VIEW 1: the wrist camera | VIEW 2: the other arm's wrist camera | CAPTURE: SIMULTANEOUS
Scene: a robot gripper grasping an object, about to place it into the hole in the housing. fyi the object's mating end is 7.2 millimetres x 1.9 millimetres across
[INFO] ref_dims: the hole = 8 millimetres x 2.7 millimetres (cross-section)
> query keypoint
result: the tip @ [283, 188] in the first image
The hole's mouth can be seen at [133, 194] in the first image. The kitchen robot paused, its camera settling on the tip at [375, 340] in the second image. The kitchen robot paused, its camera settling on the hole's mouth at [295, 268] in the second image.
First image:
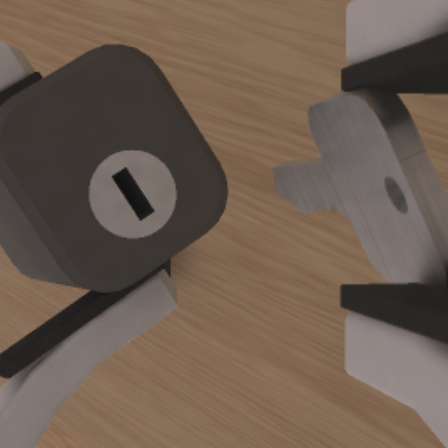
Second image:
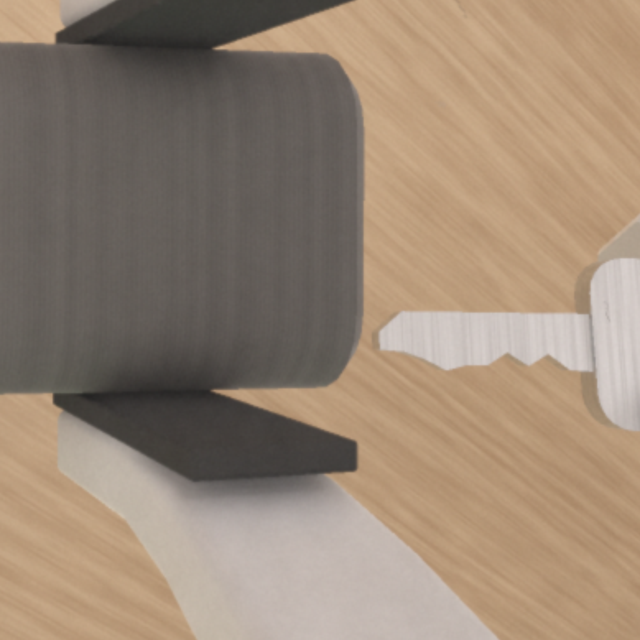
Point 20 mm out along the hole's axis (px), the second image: [467, 268]

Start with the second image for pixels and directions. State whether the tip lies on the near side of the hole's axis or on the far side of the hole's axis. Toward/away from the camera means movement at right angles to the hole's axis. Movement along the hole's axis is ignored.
Far side

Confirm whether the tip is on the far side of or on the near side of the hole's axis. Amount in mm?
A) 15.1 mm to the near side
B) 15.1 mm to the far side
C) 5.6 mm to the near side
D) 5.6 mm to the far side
B

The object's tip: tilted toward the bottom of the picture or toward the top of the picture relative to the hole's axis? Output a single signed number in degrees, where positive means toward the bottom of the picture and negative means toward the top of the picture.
-1

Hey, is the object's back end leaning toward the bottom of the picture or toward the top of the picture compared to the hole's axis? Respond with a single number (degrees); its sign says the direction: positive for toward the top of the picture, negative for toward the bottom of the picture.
-1
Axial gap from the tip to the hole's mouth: 18.1 mm

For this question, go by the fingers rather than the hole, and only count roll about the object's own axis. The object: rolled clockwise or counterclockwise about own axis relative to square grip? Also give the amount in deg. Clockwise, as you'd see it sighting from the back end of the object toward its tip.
26° counterclockwise

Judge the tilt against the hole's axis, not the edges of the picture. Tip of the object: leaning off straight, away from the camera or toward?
Away

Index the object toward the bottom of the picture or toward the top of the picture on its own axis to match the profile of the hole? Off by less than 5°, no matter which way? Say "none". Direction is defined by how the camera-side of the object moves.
Down

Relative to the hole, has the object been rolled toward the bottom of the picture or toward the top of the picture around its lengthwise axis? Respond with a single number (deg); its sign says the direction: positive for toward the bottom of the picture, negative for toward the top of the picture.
-8
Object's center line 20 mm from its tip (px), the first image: [330, 188]
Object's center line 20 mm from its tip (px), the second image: [532, 342]

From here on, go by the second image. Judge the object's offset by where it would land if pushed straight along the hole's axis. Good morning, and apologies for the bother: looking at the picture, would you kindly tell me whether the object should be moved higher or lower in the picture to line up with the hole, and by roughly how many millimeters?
Higher, by 8.3 mm

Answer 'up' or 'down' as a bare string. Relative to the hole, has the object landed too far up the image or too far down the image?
down
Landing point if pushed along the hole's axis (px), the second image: [236, 342]
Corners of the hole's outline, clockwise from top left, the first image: [111, 176], [126, 166], [155, 211], [140, 221]
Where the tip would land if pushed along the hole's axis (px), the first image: [243, 196]
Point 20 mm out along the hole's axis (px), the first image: [164, 185]

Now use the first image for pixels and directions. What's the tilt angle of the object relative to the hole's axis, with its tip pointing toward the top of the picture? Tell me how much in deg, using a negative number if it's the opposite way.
3

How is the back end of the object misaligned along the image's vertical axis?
Tilted down

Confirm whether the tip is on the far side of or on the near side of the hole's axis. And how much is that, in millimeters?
16.8 mm to the far side

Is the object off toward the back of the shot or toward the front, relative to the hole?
Toward the back

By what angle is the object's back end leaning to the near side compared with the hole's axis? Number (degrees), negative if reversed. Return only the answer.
5
